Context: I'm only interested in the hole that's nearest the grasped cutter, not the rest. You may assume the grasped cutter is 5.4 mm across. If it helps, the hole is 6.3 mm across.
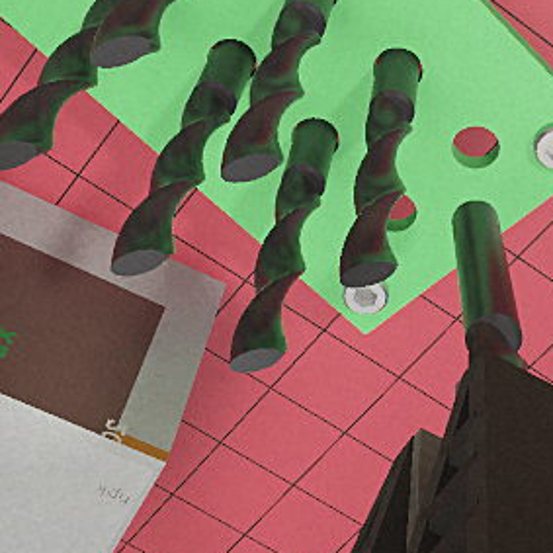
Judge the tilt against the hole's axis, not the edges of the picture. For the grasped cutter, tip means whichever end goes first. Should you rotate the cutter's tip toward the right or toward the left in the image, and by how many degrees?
Toward the right, 4°
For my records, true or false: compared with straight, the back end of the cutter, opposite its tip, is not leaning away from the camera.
True
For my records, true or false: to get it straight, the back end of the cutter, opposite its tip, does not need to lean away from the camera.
False
